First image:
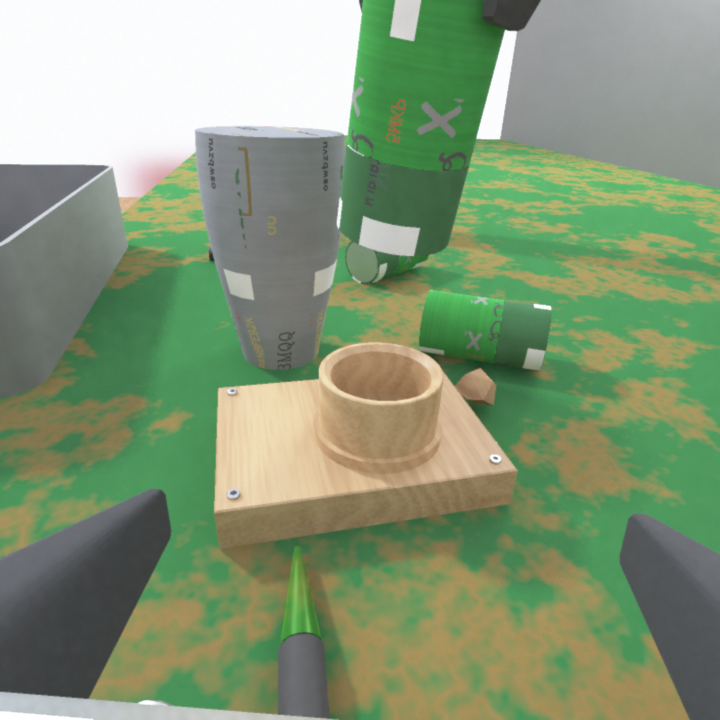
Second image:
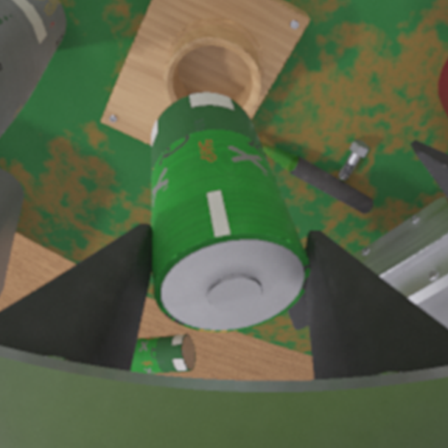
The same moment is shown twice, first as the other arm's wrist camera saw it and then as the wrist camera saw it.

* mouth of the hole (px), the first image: x=381, y=369
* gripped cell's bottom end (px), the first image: x=393, y=231
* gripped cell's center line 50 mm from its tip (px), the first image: x=431, y=27
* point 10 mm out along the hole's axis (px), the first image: x=382, y=343
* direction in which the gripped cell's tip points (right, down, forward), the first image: [-0.14, 0.79, 0.60]
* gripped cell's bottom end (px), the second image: x=203, y=139
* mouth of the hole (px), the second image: x=211, y=85
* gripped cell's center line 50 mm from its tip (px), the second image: x=226, y=253
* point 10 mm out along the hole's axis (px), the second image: x=210, y=95
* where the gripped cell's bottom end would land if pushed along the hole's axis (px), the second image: x=211, y=83
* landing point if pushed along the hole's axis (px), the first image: x=383, y=368

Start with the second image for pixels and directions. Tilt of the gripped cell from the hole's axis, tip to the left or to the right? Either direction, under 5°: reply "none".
left

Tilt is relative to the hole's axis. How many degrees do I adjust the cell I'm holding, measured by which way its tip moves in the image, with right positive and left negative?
11°

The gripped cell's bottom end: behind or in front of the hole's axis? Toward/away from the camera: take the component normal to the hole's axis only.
in front

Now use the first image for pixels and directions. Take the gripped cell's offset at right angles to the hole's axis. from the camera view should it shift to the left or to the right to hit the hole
to the left

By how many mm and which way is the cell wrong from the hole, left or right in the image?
0.8 mm right

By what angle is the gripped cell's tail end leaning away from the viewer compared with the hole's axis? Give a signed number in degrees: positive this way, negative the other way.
-8

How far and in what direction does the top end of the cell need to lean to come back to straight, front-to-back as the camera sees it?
8° away from the camera
